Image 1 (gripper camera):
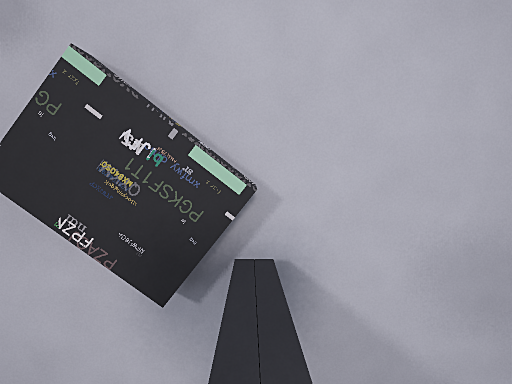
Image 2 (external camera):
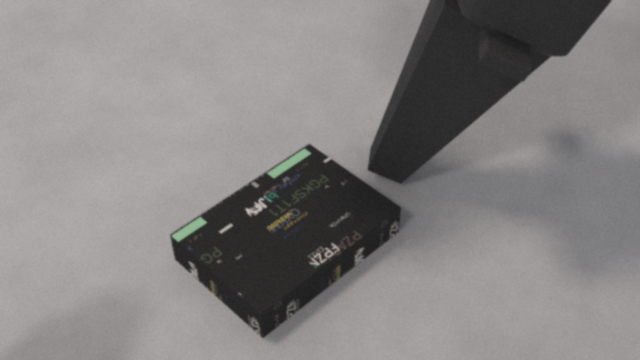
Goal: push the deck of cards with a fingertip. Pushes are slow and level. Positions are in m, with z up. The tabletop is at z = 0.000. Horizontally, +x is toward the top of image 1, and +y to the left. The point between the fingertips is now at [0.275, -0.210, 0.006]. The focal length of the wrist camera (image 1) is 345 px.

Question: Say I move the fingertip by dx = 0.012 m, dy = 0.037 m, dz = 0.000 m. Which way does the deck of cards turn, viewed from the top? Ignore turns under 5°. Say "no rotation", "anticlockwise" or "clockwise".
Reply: clockwise

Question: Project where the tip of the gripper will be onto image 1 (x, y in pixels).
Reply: [162, 244]

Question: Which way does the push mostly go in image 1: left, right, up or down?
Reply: left

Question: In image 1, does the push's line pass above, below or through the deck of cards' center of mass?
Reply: Below it

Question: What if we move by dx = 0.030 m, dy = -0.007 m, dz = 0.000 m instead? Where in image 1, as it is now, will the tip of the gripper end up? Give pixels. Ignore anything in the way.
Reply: [271, 202]

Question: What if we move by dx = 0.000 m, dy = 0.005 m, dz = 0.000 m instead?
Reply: [240, 272]

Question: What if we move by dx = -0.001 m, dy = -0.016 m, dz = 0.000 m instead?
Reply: [292, 275]

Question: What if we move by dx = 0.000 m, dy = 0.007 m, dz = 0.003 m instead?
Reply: [237, 275]

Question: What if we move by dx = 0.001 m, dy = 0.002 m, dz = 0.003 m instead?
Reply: [248, 273]
